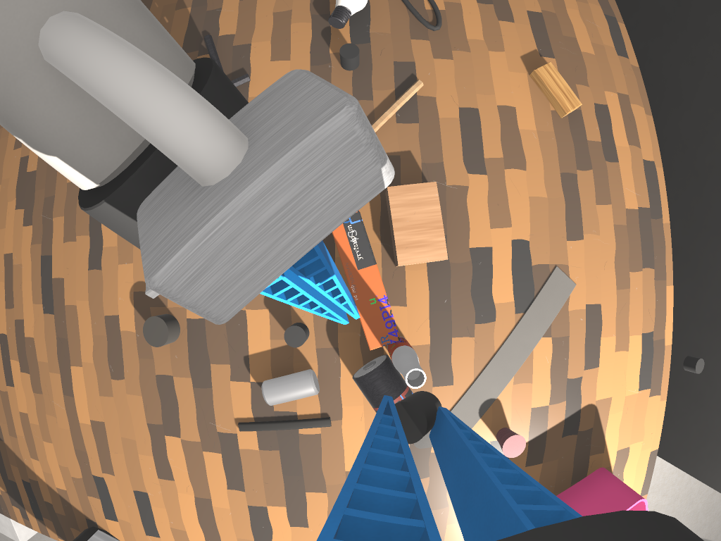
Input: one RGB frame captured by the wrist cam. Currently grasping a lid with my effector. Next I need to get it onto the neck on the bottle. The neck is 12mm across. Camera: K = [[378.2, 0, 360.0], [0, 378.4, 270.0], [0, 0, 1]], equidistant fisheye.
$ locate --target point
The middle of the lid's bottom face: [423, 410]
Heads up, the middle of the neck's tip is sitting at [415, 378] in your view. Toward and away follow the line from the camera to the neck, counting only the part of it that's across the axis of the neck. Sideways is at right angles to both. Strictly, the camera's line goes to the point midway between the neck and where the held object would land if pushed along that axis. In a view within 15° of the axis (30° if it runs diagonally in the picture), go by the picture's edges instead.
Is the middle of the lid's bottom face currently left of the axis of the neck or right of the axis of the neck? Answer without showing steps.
Left

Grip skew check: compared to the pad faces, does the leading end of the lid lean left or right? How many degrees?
28.8 degrees right

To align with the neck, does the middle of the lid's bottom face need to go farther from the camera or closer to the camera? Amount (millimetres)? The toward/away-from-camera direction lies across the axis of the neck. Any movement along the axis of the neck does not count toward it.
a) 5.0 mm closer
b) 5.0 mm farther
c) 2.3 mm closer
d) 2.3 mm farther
d

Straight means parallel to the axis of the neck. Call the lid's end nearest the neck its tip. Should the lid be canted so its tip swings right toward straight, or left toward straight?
Left

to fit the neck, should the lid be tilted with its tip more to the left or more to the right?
left

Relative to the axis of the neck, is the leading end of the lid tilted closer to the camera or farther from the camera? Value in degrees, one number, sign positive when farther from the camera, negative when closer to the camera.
18.0

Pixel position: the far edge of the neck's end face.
[420, 387]

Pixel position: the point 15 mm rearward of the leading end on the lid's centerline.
[411, 419]

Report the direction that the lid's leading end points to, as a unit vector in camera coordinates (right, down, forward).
[0.47, 0.09, 0.88]

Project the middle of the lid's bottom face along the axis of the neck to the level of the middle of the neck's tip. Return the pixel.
[408, 378]

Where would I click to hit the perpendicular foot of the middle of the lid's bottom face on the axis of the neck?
[433, 410]

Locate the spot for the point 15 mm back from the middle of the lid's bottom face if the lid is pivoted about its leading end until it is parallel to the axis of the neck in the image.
[429, 422]
